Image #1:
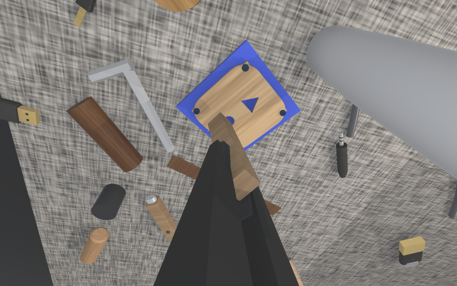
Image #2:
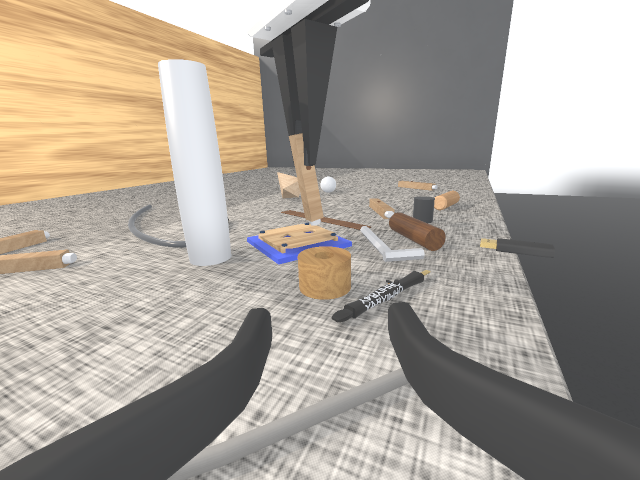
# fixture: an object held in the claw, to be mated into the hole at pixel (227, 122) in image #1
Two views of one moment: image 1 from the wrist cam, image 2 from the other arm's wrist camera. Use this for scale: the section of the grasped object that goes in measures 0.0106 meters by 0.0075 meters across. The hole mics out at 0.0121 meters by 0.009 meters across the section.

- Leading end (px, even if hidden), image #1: [218, 120]
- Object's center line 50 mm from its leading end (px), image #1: [230, 154]
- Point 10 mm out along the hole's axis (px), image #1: [227, 129]
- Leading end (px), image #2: [315, 223]
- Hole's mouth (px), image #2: [309, 231]
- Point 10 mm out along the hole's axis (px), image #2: [309, 220]
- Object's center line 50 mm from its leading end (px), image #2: [305, 168]
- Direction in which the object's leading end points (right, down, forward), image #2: [0.17, 0.91, 0.38]
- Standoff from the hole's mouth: 9.1 mm
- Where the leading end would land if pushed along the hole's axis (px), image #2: [316, 233]
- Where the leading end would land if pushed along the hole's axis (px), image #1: [218, 115]
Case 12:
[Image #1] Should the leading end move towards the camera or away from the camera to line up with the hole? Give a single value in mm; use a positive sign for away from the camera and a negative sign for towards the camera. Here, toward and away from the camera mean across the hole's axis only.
7.1
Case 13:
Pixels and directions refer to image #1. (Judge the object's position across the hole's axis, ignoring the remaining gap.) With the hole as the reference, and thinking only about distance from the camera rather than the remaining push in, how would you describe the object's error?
Closer to the camera than the target
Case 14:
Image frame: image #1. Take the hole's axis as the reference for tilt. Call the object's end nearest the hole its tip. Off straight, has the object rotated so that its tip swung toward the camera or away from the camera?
Away from the camera
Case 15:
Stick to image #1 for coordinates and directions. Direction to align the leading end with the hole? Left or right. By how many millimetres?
Right, 6.9 mm
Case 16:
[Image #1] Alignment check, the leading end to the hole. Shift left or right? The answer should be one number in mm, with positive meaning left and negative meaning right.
-6.9
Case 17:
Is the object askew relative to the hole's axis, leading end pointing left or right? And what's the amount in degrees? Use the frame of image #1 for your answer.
Left, 8°
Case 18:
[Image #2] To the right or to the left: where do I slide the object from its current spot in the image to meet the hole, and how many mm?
To the left, 5.6 mm
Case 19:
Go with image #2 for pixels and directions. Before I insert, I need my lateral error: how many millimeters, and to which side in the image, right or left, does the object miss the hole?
5.6 mm, right
